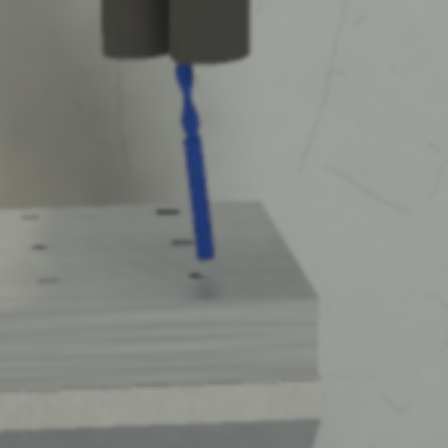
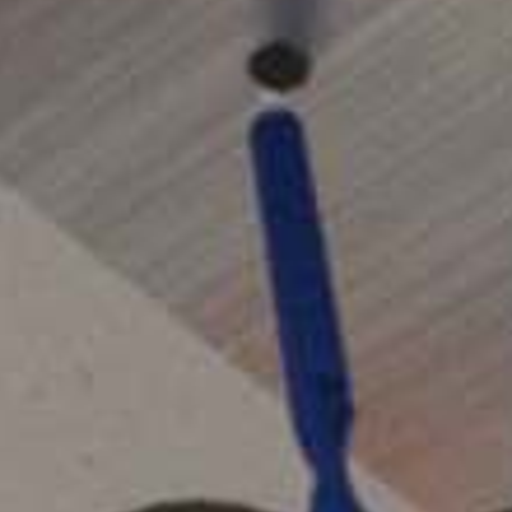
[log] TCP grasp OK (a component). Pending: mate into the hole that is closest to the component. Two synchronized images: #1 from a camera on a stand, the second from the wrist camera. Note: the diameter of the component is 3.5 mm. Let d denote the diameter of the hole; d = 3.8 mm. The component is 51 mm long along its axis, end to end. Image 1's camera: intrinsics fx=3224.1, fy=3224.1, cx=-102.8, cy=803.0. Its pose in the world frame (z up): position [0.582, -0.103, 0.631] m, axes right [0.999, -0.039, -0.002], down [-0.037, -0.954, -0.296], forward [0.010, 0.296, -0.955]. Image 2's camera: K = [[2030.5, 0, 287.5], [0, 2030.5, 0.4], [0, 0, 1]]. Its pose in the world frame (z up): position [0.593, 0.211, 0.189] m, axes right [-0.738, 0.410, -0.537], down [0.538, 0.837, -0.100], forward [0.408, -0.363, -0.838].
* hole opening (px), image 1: [198, 275]
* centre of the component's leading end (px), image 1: [206, 259]
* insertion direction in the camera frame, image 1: [0.03, 0.92, 0.38]
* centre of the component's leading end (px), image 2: [275, 127]
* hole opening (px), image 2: [279, 72]
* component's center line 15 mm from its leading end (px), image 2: [302, 291]
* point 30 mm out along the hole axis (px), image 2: [261, 435]
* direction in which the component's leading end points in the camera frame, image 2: [-0.11, -0.56, 0.82]
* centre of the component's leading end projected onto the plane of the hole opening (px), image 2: [276, 101]
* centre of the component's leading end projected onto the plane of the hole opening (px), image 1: [206, 273]
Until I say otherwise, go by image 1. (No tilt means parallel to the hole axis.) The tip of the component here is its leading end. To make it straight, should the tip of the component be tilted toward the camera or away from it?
The tip should be tilted 4° away from the camera.
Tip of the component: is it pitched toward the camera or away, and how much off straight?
Toward, 4°
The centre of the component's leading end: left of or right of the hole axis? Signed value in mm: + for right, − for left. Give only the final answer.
1
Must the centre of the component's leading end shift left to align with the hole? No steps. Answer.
yes
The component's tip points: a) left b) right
b
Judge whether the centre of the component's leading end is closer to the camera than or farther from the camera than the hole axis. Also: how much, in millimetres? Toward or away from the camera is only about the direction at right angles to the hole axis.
2 mm farther
